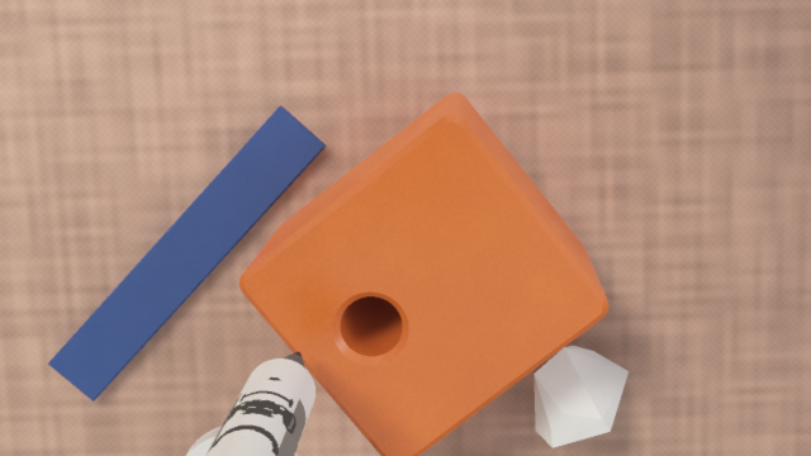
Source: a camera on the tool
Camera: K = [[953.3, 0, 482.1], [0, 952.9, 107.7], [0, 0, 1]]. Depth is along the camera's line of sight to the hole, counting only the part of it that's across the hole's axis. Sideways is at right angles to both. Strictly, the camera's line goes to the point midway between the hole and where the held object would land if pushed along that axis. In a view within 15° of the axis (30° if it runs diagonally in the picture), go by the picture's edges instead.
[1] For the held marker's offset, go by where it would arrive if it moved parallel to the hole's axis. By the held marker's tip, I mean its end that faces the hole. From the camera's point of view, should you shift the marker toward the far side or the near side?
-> The near side

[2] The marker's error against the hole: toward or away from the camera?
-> Away
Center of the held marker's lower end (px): (298, 354)
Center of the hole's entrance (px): (370, 329)
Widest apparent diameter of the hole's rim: 63 px
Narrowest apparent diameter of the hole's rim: 60 px
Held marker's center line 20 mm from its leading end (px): (281, 391)
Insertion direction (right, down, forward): [-0.01, -0.13, 0.99]
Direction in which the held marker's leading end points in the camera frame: [-0.01, -0.13, 0.99]

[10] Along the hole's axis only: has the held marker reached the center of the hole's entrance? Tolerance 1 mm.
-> No
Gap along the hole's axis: 6.2 mm
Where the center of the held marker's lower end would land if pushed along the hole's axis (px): (302, 344)
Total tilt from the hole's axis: 0.0 degrees
